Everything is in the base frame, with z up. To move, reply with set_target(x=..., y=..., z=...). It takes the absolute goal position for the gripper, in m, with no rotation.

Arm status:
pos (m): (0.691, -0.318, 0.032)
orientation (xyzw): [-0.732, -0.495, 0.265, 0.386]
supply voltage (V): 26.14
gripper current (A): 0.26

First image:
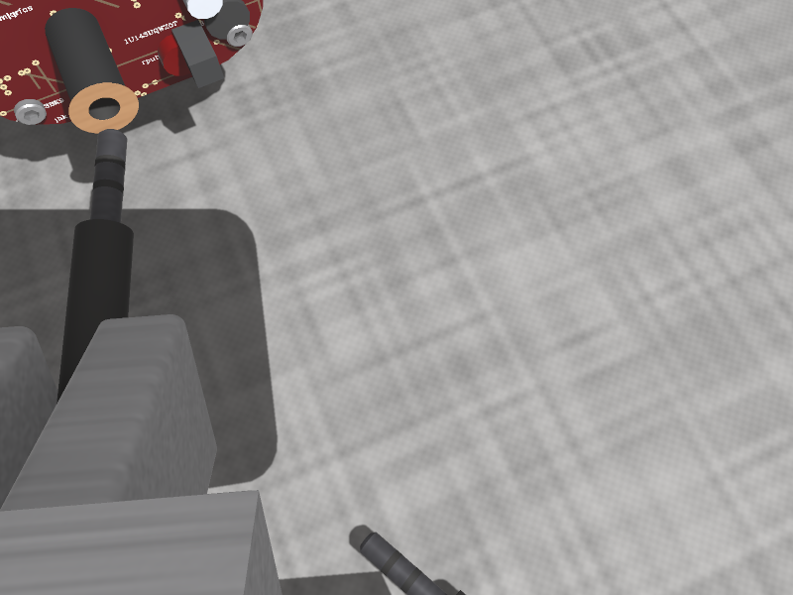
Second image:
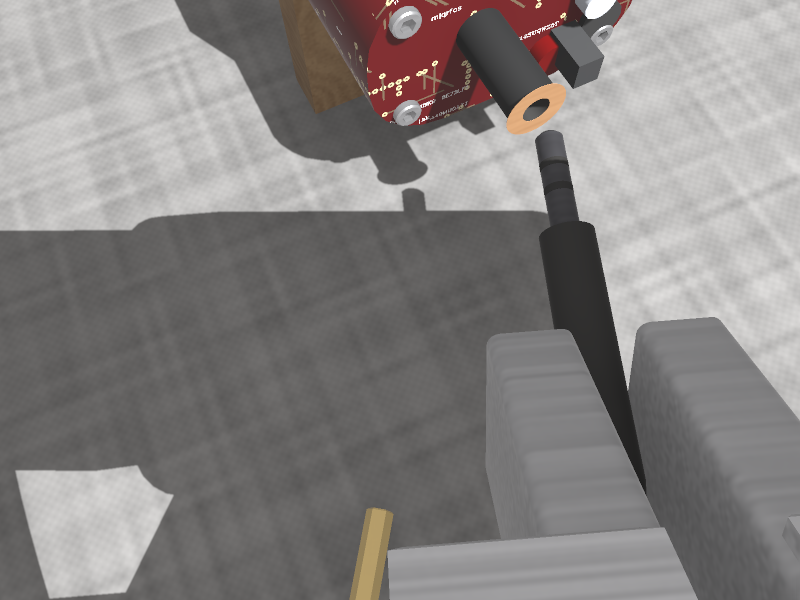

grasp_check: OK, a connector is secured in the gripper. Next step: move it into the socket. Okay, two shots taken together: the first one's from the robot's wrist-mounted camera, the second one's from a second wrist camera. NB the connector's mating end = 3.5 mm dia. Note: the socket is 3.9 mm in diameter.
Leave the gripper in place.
set_target(x=0.691, y=-0.318, z=0.032)
